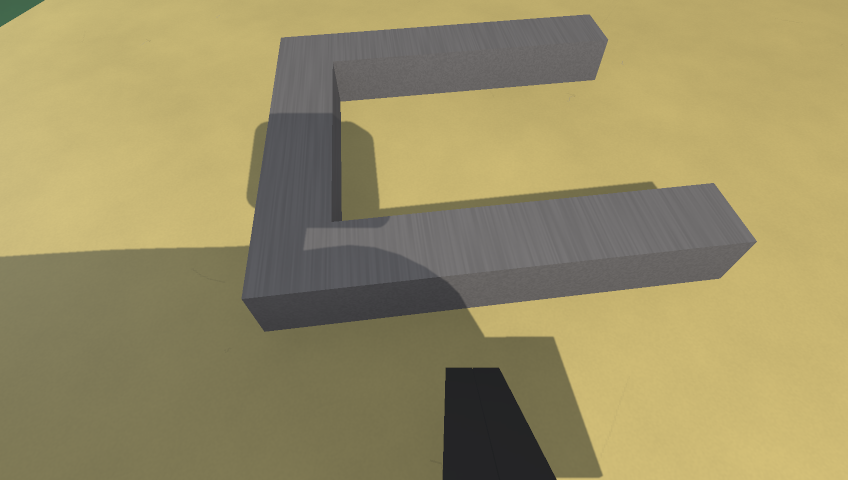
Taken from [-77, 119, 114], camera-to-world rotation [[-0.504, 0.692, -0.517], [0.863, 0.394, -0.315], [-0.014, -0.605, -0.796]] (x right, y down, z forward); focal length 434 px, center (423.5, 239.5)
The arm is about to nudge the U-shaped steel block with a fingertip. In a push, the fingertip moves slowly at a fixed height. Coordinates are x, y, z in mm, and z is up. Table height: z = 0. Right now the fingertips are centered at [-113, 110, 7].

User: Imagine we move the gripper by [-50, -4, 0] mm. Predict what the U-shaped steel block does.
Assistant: It slides, and turns counterclockwise by about 10° (seen from above).

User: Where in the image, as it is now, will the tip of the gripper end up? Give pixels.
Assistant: [531, 242]

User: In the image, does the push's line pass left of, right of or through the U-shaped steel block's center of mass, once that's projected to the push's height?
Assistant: Right of it

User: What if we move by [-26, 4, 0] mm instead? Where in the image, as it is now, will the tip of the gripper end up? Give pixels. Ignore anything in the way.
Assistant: [527, 314]

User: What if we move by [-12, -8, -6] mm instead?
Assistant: [463, 344]
